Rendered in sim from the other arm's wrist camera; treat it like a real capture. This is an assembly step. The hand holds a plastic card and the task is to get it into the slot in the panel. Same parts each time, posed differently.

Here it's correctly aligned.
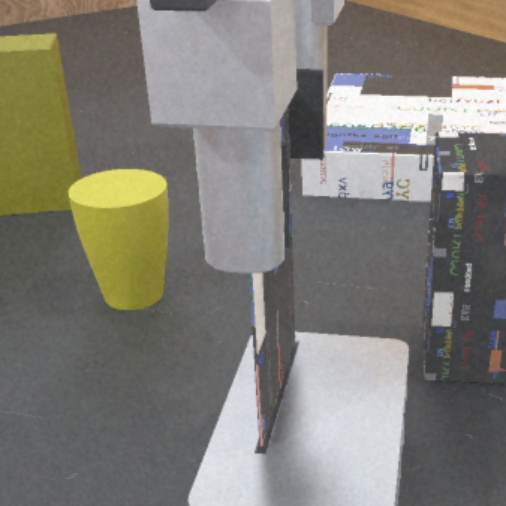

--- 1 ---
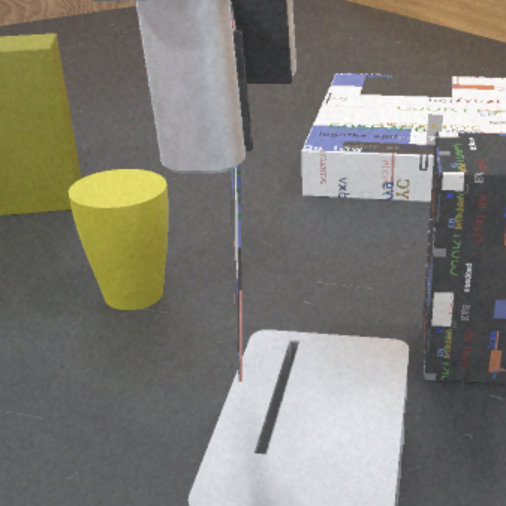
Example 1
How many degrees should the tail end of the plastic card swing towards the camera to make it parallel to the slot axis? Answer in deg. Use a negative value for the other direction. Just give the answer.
-1
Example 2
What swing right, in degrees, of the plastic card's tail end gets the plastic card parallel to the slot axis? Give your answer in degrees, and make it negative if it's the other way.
-3
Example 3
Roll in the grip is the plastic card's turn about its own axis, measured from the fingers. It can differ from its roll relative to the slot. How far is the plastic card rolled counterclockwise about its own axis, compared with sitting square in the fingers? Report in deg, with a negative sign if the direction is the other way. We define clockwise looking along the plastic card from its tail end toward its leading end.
15
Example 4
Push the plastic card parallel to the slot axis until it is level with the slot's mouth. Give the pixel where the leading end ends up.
x=241, y=392

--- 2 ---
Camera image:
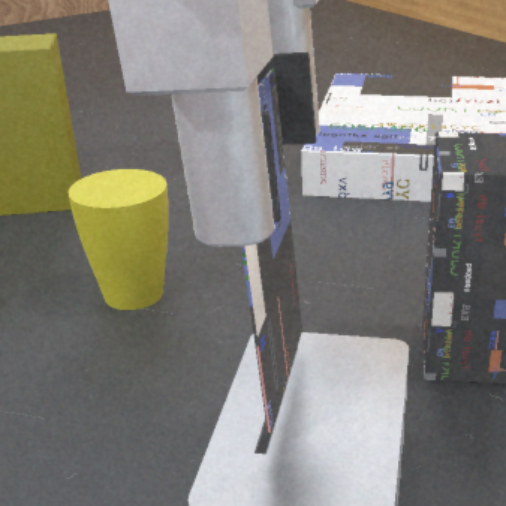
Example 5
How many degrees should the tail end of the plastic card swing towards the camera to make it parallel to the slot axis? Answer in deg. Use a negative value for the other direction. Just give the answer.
3
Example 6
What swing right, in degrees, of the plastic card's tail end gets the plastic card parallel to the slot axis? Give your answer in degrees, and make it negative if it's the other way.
4
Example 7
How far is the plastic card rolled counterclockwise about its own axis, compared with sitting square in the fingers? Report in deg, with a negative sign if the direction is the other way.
0
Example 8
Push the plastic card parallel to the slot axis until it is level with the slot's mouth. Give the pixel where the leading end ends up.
x=287, y=392

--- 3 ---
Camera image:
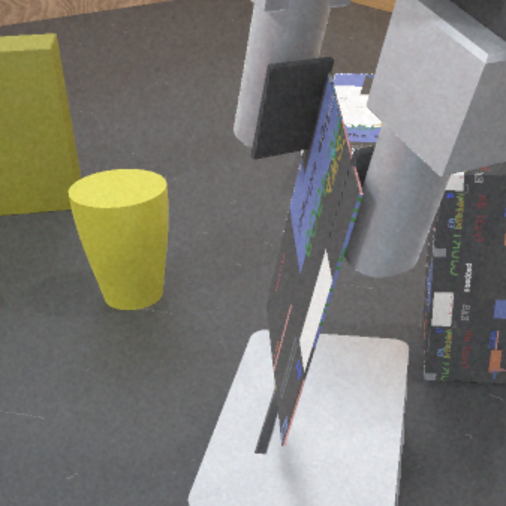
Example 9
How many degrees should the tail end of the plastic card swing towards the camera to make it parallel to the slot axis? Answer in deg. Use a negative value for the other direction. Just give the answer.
-13
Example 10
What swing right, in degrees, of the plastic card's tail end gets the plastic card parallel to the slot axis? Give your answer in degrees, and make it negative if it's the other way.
-12
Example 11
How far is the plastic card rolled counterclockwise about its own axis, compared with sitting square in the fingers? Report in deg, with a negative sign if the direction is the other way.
-26
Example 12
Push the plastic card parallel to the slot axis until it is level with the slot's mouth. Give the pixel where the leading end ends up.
x=276, y=400

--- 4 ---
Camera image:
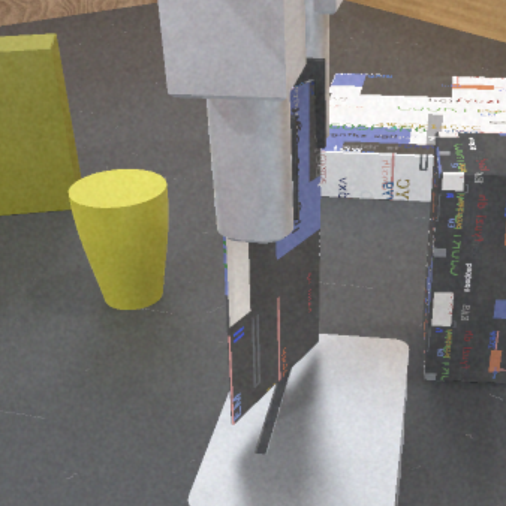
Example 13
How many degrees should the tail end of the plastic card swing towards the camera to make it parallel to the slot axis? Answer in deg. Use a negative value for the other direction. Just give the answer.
5
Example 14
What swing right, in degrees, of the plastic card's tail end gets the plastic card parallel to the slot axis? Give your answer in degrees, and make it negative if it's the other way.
-2
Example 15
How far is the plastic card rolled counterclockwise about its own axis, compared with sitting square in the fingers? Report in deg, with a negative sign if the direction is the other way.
-18
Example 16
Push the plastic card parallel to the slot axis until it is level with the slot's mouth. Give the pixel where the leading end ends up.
x=279, y=390

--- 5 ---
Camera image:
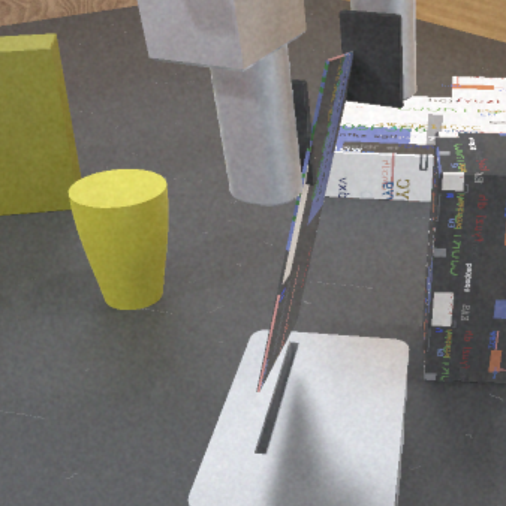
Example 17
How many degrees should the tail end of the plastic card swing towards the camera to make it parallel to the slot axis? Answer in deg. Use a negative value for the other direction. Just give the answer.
9
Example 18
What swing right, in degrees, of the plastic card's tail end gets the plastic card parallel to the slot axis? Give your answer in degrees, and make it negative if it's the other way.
-13
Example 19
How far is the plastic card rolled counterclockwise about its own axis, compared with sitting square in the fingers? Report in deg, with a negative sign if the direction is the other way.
18
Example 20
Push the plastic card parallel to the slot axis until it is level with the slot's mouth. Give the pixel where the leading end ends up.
x=280, y=396

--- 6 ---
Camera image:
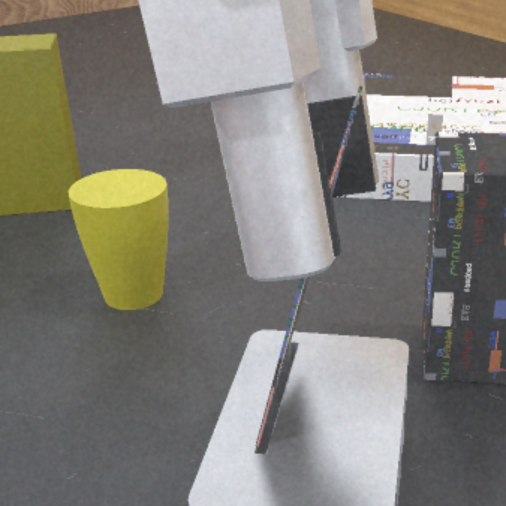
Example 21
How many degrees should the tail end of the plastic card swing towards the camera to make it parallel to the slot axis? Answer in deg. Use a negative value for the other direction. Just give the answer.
-16
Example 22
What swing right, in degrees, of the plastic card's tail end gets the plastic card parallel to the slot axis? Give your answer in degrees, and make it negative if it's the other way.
-11
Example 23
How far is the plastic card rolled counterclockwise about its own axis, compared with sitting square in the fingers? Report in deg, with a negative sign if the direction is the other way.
6
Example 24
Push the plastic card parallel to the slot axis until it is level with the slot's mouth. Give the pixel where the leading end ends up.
x=279, y=390

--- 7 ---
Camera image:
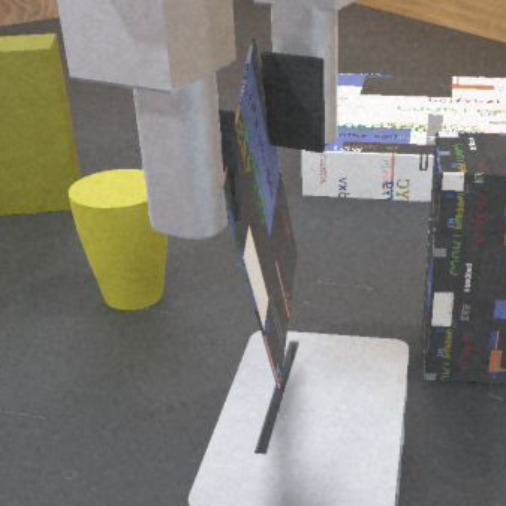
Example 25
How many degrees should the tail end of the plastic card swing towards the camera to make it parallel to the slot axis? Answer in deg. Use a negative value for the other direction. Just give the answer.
-21
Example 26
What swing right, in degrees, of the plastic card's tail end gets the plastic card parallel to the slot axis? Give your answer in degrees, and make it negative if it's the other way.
7
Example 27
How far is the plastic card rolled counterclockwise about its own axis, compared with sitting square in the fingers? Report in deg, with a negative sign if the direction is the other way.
20
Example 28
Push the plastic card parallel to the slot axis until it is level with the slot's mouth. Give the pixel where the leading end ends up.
x=289, y=347
